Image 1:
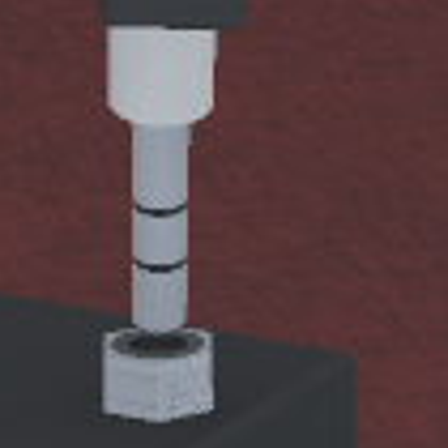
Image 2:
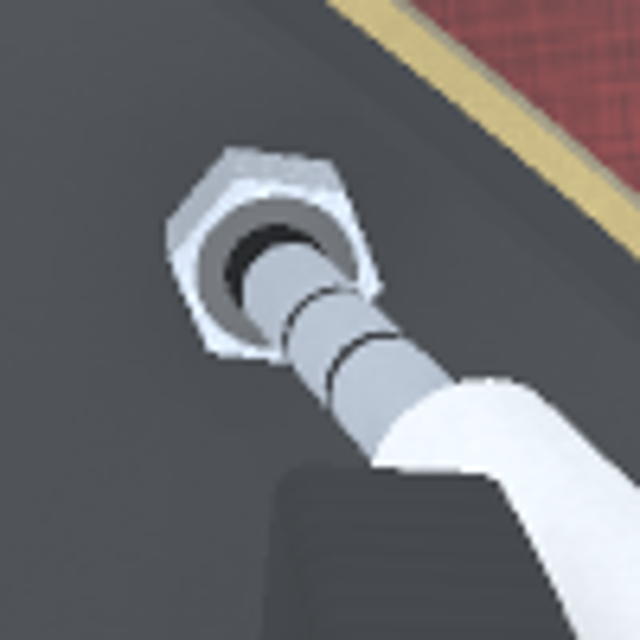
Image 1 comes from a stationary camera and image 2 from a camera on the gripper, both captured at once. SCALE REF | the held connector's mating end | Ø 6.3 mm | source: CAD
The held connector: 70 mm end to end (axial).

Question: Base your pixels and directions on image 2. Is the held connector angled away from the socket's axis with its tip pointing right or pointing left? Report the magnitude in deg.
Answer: 13° left
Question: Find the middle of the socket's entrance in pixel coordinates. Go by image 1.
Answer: (157, 343)
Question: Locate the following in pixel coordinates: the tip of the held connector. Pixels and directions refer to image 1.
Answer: (159, 324)
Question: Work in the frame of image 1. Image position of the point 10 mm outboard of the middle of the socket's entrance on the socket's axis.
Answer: (156, 262)
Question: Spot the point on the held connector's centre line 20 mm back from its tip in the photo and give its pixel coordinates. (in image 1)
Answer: (160, 176)
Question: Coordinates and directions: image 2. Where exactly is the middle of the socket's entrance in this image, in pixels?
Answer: (276, 273)
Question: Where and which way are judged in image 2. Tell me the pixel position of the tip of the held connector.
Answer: (283, 284)
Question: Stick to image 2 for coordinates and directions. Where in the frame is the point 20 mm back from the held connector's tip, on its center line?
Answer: (398, 406)
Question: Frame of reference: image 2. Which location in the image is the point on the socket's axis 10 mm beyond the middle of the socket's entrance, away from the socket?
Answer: (292, 327)
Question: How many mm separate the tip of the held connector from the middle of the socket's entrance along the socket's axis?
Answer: 2 mm
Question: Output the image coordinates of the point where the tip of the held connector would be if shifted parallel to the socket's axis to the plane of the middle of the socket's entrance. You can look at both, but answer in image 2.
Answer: (279, 271)
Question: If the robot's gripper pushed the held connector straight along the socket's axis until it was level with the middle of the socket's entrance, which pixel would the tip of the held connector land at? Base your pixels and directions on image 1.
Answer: (159, 344)
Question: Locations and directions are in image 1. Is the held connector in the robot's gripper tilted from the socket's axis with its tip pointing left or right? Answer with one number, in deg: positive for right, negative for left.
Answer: -1
